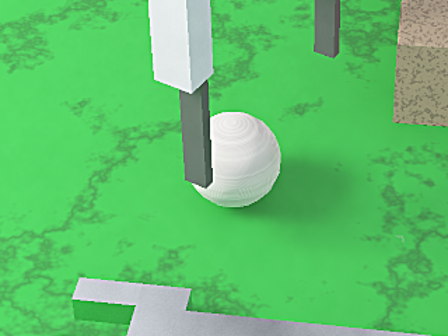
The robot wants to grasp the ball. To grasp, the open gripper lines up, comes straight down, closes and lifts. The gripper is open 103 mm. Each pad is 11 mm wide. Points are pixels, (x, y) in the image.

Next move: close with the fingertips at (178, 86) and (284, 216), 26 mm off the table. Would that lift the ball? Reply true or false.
true
